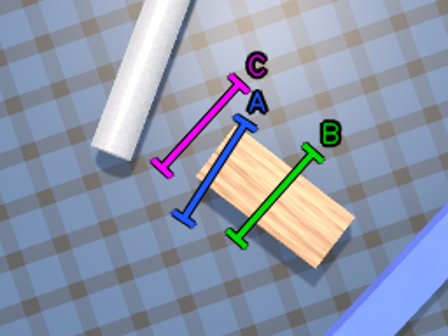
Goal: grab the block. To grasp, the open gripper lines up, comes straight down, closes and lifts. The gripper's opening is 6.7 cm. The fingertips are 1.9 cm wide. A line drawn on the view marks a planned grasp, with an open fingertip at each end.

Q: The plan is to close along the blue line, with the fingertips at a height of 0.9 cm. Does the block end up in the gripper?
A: Yes.
